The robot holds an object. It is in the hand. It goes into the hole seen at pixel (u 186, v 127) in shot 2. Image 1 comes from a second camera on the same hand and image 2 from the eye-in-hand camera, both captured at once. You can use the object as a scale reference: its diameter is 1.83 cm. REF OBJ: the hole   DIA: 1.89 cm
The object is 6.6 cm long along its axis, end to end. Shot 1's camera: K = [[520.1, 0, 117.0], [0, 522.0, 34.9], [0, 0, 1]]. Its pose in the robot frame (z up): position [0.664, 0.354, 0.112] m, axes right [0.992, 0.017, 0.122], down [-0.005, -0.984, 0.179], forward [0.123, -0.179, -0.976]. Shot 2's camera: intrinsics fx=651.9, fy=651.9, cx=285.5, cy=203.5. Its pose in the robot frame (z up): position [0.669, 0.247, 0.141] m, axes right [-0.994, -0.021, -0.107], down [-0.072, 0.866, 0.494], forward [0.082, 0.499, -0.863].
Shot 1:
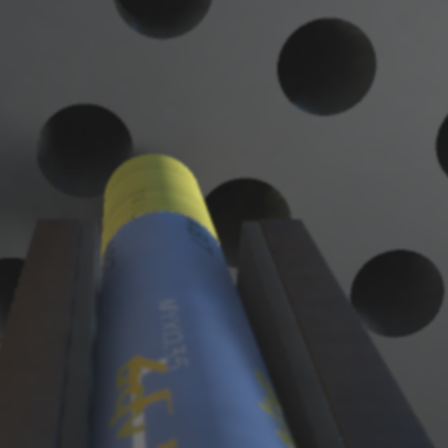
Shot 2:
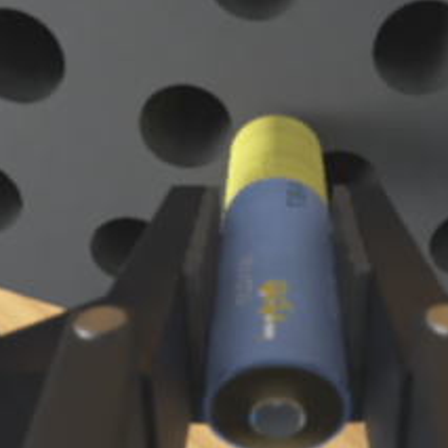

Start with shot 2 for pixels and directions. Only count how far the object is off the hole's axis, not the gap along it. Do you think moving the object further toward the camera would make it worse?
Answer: No
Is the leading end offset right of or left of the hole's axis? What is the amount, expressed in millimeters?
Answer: right, 18.9 mm
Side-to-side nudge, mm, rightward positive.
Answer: -18.9 mm
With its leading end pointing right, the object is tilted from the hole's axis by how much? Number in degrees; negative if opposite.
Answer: 0
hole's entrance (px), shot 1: [243, 223]
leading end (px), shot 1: [152, 198]
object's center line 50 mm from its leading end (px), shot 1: [185, 421]
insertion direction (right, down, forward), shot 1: [0.00, -0.12, 0.99]
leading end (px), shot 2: [276, 155]
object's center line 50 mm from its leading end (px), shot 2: [276, 326]
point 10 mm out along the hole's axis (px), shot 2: [179, 151]
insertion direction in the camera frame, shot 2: [-0.01, -0.55, 0.84]
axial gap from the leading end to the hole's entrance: 1.2 mm
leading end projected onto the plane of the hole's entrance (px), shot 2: [276, 152]
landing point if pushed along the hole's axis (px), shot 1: [151, 196]
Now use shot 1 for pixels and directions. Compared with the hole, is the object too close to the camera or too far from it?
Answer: Too close
